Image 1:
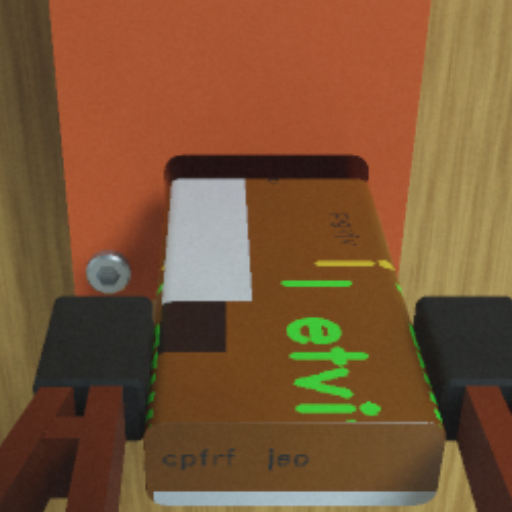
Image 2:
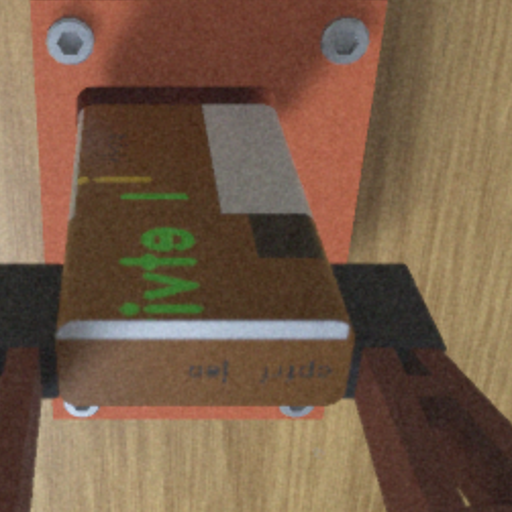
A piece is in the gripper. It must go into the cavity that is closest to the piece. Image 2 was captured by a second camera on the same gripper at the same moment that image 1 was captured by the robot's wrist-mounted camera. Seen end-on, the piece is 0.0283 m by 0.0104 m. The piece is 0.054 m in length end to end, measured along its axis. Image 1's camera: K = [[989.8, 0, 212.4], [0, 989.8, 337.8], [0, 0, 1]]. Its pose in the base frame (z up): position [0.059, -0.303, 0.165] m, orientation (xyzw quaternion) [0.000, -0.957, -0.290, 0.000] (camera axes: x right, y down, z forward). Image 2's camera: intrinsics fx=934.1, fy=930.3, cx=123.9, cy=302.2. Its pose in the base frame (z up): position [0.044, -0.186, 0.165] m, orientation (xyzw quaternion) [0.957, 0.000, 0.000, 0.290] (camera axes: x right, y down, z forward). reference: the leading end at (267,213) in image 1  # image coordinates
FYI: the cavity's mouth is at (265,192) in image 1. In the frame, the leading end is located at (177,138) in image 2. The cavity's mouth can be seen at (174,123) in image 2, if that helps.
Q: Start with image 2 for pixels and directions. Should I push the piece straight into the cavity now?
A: Yes. It's lined up and straight, so push it straight in.
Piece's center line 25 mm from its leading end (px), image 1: (277,307)
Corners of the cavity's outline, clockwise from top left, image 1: (163,155), (370,155), (363,227), (165,227)
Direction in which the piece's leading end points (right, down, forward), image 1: [0.00, -0.55, 0.83]
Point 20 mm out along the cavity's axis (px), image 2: (181,182)
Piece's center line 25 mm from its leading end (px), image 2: (186,222)
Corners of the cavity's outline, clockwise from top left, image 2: (75,86), (276,86), (269,158), (77,158)
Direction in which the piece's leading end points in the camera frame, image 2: [0.00, -0.56, 0.83]
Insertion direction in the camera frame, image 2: [0.00, -0.55, 0.83]
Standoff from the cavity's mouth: 6.4 mm
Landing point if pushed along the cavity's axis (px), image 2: (175,121)
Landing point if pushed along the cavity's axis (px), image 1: (265,193)
